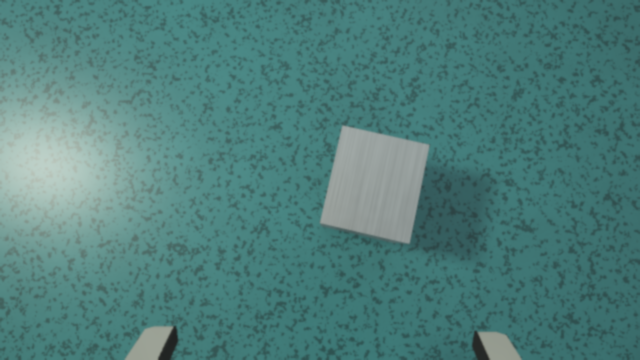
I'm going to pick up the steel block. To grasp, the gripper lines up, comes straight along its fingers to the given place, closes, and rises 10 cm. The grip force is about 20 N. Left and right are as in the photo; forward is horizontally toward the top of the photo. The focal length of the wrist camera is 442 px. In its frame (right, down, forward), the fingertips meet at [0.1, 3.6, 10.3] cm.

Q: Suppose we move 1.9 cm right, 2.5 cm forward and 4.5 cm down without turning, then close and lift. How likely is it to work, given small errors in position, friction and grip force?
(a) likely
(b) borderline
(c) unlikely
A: c

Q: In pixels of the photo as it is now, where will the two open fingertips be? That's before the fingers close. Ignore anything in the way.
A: [279, 228] and [482, 231]

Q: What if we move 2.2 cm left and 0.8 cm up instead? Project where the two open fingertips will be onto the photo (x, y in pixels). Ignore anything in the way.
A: [66, 340] and [384, 346]

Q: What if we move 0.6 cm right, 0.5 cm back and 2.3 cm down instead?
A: [223, 332] and [466, 336]

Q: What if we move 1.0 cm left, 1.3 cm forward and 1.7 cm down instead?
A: [162, 273] and [412, 277]

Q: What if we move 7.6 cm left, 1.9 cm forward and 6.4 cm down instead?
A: [37, 247] and [215, 249]
